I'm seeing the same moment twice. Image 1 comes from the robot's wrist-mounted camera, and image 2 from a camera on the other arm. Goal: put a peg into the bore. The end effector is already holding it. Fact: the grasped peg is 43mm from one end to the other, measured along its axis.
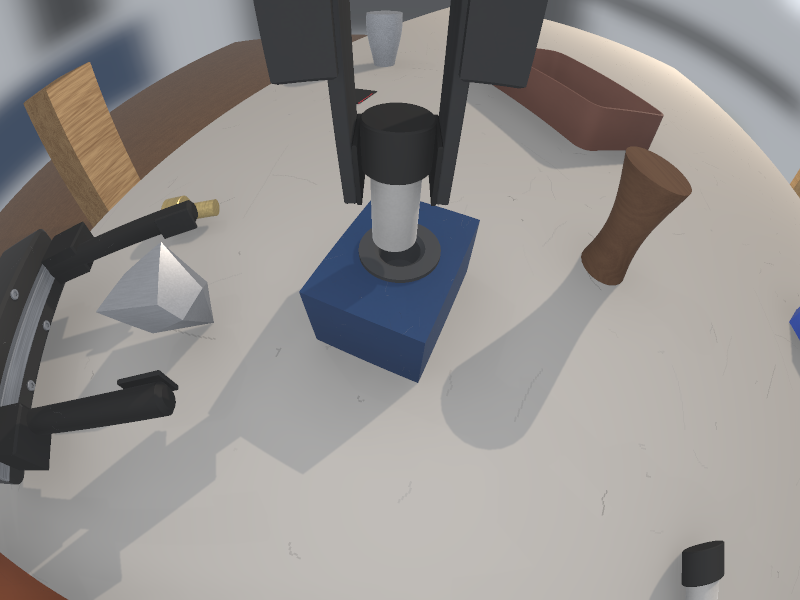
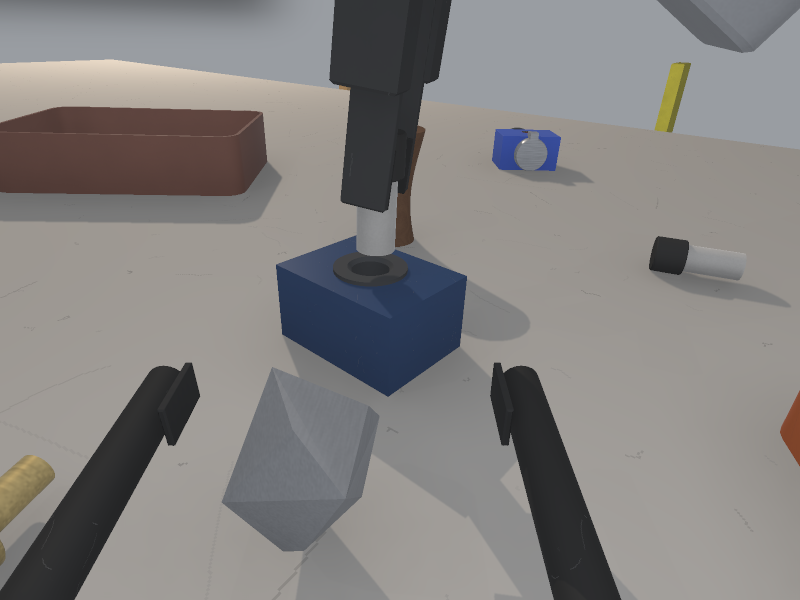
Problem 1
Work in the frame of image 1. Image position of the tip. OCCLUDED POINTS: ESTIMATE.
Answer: [394, 235]
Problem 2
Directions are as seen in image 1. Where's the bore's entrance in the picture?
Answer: [399, 247]
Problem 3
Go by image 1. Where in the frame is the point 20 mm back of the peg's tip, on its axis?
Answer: [395, 187]
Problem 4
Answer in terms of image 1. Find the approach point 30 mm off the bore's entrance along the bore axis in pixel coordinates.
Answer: [401, 176]
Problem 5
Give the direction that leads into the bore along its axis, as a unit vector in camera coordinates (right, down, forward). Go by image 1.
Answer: [-0.02, 0.57, 0.82]
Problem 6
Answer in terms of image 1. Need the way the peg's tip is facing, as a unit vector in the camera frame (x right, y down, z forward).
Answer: [-0.03, 0.56, 0.83]
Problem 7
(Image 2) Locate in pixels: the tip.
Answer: [375, 248]
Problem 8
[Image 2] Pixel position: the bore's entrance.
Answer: [370, 265]
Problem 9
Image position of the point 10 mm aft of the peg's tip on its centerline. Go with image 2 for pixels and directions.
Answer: [376, 223]
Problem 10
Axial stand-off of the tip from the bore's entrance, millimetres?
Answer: 8 mm
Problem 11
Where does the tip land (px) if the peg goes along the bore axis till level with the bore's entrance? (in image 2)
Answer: [375, 268]
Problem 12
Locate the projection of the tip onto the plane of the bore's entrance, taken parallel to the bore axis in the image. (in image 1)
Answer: [394, 253]
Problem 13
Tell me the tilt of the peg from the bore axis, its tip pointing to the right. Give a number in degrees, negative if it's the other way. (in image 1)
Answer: -0.8
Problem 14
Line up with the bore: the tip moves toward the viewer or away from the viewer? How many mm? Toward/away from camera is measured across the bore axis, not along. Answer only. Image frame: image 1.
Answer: away, 3 mm
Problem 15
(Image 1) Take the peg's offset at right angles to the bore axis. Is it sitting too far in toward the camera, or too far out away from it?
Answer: Too far in toward the camera
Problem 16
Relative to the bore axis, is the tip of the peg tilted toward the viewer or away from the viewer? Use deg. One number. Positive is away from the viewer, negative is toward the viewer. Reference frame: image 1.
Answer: 0.8
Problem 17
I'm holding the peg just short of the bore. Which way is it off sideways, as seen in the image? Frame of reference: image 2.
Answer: Right.
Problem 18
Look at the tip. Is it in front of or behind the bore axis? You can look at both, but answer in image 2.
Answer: in front
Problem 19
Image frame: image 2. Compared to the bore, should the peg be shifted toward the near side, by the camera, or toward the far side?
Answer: Toward the far side, 3 mm.
